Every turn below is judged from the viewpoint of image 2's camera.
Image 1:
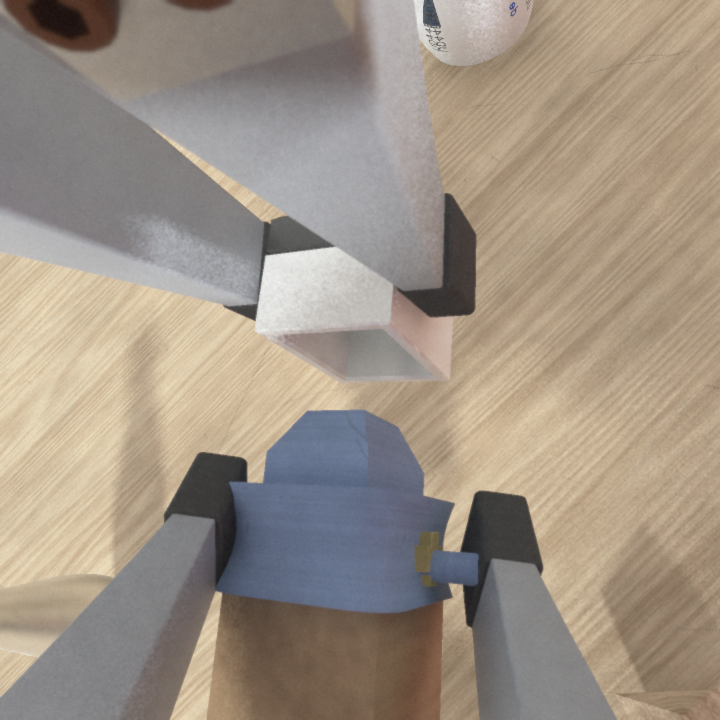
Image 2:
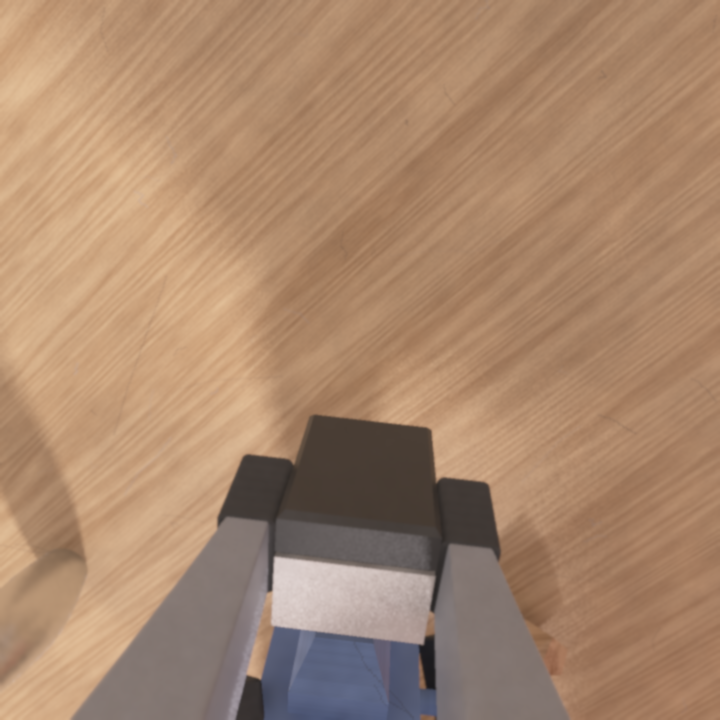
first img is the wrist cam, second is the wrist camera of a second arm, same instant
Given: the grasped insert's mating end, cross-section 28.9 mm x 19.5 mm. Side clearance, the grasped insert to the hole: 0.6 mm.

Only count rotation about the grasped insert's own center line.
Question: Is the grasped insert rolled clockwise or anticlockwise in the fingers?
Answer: clockwise
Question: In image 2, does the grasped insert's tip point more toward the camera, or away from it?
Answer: toward
